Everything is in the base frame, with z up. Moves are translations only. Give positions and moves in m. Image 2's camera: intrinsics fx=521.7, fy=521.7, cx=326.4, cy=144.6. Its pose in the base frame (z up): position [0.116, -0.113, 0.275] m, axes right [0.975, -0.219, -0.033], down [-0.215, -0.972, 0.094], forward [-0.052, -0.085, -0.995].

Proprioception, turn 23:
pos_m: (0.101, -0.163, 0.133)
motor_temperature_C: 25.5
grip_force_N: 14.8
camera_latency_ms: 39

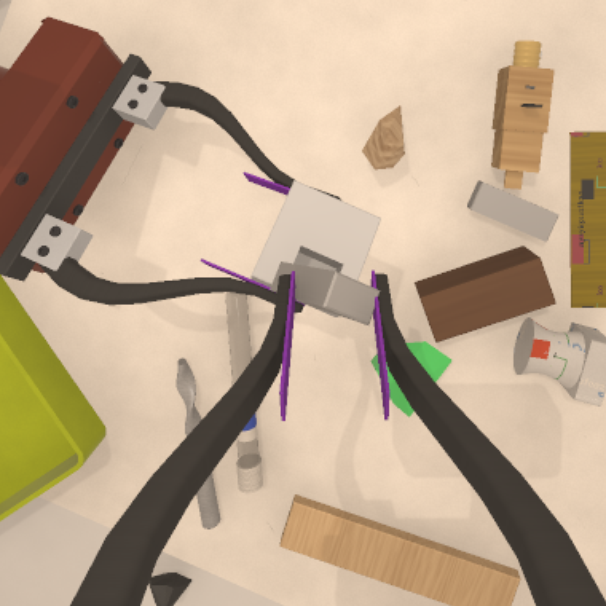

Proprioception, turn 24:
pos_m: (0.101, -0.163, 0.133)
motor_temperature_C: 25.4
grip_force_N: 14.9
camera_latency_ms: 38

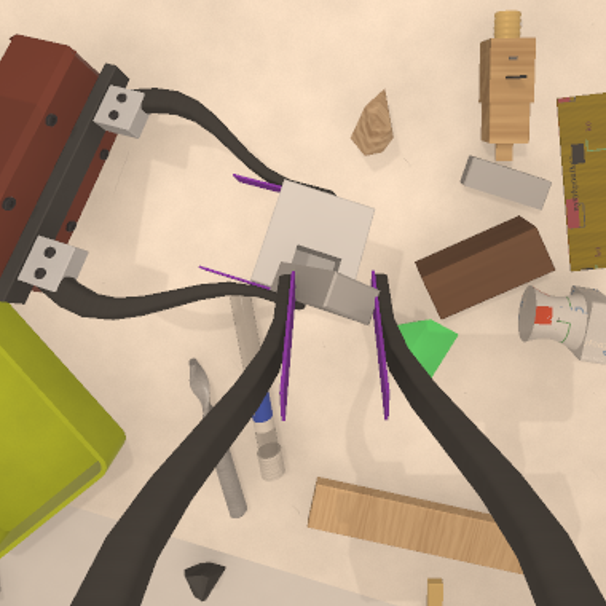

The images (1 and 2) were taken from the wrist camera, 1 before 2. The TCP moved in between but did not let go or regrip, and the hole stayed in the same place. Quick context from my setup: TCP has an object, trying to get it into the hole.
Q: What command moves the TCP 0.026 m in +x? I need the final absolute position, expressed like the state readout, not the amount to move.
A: (0.127, -0.163, 0.133)
